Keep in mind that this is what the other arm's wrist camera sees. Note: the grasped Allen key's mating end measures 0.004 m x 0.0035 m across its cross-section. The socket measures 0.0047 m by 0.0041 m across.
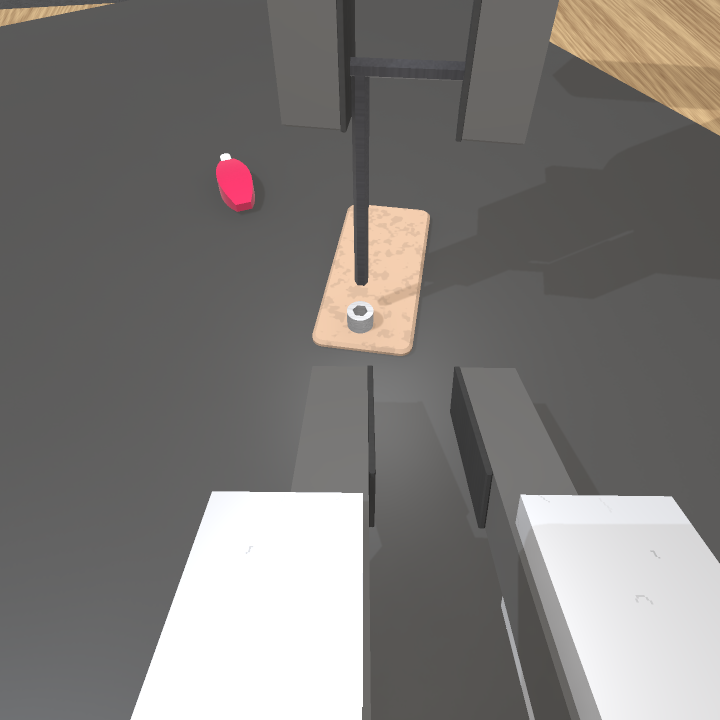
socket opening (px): [360, 310]
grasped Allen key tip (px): [361, 282]
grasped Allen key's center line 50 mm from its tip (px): [360, 123]
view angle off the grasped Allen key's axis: 46 deg
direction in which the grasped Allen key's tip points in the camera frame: [0.01, 0.62, 0.78]
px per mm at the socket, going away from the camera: 2.4
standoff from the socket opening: 6.3 mm
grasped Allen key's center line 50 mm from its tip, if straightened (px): [360, 123]
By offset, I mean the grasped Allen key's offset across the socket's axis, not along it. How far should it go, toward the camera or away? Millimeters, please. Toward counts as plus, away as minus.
+5.7 mm
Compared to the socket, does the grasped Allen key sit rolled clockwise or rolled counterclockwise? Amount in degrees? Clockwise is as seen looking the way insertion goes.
counterclockwise, 3 deg
